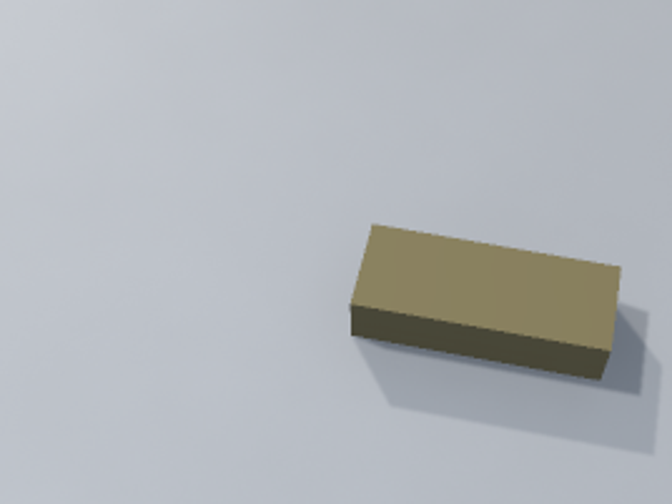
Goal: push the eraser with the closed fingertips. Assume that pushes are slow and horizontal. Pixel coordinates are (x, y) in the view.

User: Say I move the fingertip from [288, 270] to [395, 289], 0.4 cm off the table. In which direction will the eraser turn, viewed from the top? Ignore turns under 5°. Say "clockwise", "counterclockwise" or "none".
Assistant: none
